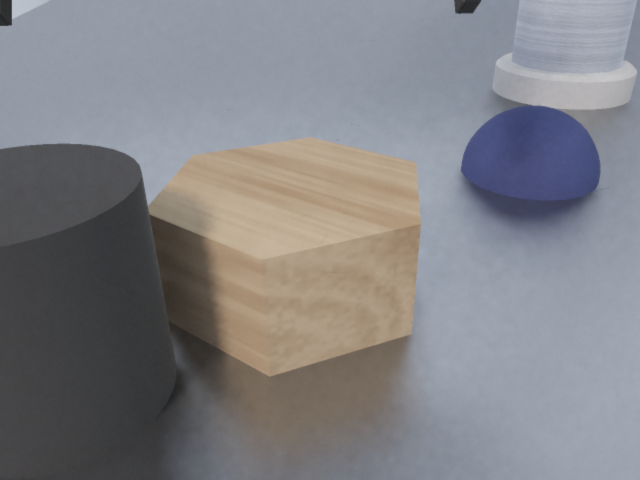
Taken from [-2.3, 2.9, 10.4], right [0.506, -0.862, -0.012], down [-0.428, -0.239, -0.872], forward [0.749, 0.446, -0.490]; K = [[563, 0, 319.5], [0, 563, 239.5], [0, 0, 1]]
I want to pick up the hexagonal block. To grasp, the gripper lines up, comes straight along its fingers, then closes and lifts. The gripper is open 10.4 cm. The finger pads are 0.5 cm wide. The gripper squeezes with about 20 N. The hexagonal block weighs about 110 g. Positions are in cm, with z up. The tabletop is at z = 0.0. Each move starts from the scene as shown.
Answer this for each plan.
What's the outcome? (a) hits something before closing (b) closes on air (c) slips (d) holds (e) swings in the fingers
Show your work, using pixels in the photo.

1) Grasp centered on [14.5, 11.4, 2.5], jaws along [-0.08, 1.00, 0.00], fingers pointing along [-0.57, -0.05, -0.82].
Open fingertips: [233, 153] and [502, 199]
Their height above the table: 2.5 cm
Way in: clear.
The fingers overlap it by 0.7 cm from their tips.
They meet a corner or a slope.
That's too steep for friction to hold.
Answer: c

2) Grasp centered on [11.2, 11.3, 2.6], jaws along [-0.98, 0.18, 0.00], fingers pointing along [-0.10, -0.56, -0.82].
Open fingertips: [172, 280] and [401, 162]
Their height above the table: 2.6 cm
Way in: a finger hits the cylinder at [90, 145].
Answer: a

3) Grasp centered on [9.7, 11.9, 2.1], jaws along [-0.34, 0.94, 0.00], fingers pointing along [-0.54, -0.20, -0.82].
Open fingertips: [107, 223] and [439, 250]
Their height above the table: 2.1 cm
Way in: clear.
The fingers overlap it by 2.0 cm from their tips.
Width at the pads: 7.4 cm
Once gripped, the pads press on it head-on.
Weight: about 110 g
Center of mass: [293, 237]
The pads can hold that.
Answer: d

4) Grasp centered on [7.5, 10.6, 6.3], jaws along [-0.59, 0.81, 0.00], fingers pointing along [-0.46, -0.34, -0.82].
Open fingertips: [8, 141] and [469, 122]
Their height above the table: 6.3 cm
Way in: clear.
Between the pads: nothing. They close 4.4 cm to the side of it.
Answer: b

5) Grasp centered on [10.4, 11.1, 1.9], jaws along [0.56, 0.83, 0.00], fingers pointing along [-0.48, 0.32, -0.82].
Open fingertips: [245, 179] and [391, 335]
Their height above the table: 1.9 cm
Way in: clear.
The fingers overlap it by 2.2 cm from their tips.
Width at the pads: 7.5 cm
Once gripped, the pads press on it head-on.
Weight: about 110 g
Center of mass: [293, 237]
The pads can hold that.
Answer: d
